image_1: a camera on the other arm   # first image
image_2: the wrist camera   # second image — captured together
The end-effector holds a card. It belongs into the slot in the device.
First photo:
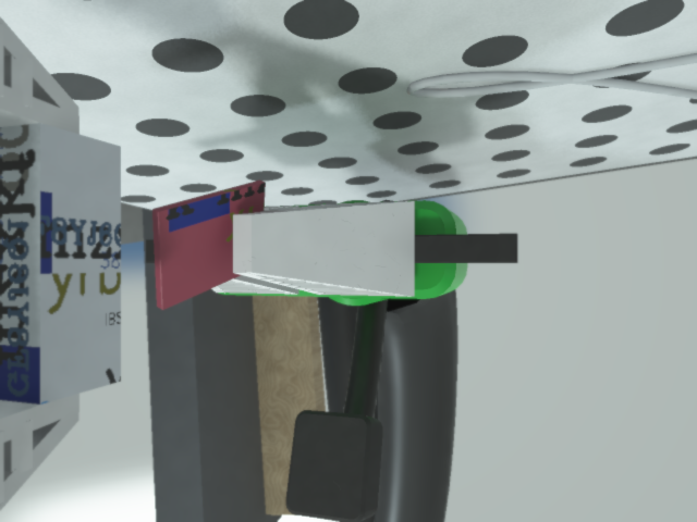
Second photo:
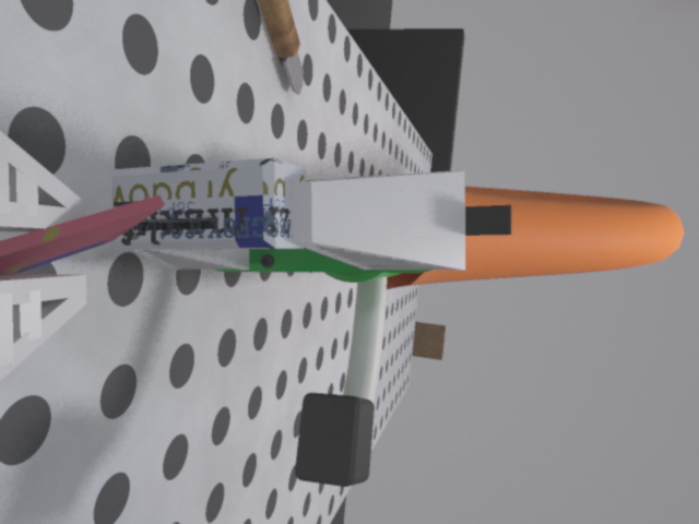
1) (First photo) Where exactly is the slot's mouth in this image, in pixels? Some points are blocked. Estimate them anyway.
(103, 242)
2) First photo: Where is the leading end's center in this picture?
(157, 261)
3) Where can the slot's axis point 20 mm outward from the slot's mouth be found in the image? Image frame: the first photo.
(170, 245)
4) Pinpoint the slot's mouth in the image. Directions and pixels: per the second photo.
(169, 224)
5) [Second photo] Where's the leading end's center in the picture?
(134, 220)
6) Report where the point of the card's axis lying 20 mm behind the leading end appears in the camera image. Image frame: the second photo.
(29, 253)
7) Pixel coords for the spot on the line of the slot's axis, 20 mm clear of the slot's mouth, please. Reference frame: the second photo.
(102, 219)
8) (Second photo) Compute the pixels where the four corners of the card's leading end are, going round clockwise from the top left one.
(106, 232), (160, 194), (165, 205), (111, 241)
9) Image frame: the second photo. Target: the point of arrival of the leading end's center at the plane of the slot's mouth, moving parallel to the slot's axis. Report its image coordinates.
(183, 223)
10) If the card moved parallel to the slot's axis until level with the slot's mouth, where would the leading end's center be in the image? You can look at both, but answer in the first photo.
(103, 261)
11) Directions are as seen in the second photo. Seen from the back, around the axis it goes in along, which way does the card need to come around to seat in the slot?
Clockwise
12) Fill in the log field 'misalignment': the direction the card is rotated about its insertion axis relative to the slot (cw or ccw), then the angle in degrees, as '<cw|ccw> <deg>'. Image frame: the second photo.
ccw 19
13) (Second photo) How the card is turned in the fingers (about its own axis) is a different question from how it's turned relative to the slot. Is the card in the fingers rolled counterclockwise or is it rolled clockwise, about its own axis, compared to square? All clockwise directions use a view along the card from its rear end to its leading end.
counterclockwise
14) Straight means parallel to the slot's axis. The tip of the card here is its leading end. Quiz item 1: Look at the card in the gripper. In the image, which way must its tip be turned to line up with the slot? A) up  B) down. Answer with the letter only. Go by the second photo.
B
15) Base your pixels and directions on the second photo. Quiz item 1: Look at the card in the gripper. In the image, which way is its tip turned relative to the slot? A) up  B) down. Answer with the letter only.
A
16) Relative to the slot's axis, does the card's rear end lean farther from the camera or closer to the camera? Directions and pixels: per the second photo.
farther
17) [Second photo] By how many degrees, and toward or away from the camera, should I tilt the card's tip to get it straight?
17 degrees, away from the camera.
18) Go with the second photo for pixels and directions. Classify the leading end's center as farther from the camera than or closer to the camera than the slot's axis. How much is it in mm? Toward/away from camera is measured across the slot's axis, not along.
closer, 4 mm
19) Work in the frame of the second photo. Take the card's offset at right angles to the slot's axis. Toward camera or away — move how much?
4 mm away from the camera.
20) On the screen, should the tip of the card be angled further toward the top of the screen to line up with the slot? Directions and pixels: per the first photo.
Yes
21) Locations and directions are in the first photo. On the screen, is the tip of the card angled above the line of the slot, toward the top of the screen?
No
